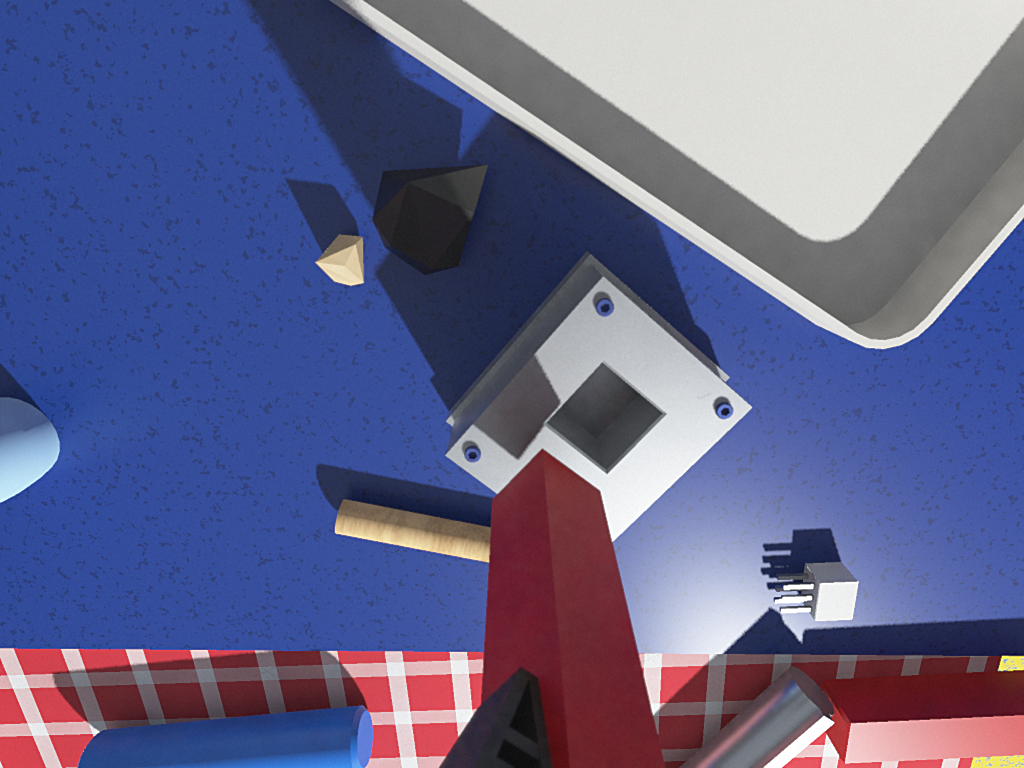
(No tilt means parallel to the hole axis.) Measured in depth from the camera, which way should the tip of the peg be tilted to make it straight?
Away from the camera
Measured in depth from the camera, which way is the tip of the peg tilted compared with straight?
Toward the camera
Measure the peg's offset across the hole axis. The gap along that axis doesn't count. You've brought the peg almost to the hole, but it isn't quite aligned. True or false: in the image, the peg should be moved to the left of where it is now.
False
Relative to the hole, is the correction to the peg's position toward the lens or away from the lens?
Toward the lens
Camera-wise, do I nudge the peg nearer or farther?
nearer
